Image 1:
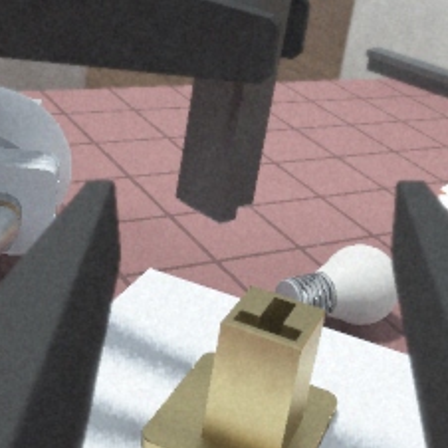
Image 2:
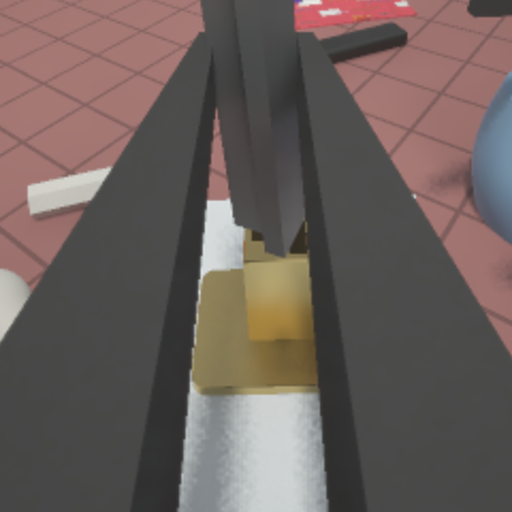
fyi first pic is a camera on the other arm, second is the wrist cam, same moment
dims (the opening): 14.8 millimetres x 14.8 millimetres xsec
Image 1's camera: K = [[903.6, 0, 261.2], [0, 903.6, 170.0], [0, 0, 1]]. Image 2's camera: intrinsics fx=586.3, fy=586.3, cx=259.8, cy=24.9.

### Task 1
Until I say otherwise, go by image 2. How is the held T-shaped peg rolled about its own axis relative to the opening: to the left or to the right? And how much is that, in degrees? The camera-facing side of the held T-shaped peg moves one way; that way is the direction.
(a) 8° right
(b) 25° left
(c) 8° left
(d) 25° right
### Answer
b
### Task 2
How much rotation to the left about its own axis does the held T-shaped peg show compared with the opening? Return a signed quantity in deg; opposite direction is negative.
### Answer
25
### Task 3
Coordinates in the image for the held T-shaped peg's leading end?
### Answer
[267, 228]
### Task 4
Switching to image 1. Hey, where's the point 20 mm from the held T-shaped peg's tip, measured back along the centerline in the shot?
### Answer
[235, 123]
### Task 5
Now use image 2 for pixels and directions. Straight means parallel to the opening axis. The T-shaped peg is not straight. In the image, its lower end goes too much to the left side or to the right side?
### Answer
right
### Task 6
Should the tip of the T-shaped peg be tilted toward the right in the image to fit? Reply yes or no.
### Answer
no
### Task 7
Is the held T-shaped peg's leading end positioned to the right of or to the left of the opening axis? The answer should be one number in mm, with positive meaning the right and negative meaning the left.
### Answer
-3
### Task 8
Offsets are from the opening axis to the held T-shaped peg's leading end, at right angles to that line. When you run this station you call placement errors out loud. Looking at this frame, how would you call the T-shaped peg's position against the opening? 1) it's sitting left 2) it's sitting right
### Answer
1
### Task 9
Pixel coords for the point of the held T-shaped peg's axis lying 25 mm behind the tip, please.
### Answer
[258, 142]
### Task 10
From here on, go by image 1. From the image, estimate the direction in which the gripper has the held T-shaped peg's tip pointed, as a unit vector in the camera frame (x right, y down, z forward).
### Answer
[-0.18, 0.92, 0.34]
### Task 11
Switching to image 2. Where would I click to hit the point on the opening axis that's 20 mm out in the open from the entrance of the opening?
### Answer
[276, 176]
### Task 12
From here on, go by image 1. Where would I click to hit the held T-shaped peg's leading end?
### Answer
[220, 208]
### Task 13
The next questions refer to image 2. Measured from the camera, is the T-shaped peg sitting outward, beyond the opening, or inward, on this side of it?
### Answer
Inward
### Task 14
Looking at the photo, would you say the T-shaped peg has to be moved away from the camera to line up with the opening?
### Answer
Yes
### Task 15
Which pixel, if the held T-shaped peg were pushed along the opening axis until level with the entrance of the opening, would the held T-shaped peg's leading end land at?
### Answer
[271, 287]
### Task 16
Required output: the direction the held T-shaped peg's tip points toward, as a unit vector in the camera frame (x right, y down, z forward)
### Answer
[0.09, 0.88, 0.46]
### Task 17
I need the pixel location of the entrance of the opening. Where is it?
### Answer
[278, 232]
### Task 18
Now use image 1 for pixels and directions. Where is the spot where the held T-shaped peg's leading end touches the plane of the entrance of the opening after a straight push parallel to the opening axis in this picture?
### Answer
[208, 286]
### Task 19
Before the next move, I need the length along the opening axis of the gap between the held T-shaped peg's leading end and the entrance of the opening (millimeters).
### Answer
20
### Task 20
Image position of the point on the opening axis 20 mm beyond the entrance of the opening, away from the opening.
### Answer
[290, 236]
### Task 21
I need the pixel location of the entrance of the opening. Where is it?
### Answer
[275, 315]
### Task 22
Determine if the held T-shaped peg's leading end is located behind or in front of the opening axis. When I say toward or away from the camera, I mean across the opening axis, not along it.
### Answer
Behind
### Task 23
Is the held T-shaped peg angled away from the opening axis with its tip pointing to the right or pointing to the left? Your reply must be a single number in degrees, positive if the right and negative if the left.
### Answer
-1
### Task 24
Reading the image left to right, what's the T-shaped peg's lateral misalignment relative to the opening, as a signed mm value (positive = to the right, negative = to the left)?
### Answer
-16 mm
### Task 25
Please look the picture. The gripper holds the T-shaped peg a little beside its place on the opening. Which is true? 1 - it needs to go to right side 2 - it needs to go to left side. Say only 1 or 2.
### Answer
1
